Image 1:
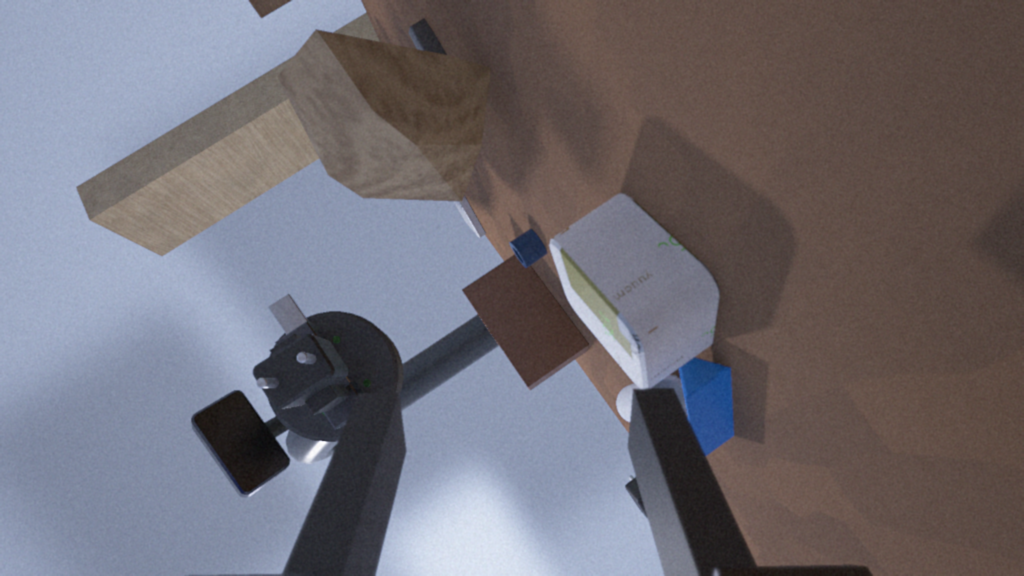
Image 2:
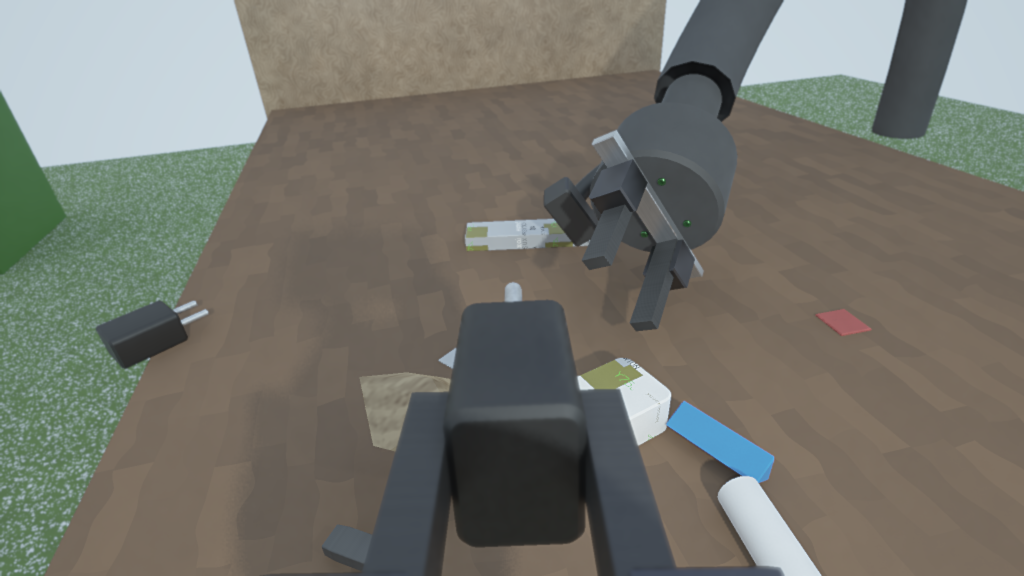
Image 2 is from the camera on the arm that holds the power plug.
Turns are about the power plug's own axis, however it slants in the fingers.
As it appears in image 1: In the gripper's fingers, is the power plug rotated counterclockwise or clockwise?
Clockwise
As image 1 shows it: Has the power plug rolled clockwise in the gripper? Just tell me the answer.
Yes
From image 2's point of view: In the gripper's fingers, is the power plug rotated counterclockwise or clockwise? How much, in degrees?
Counterclockwise, 2°
